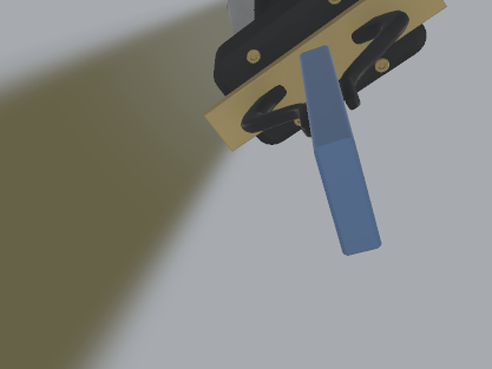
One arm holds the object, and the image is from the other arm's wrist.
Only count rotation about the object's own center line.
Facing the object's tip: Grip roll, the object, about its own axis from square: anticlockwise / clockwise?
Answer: clockwise
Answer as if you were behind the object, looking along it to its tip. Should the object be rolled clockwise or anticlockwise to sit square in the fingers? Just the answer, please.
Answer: clockwise
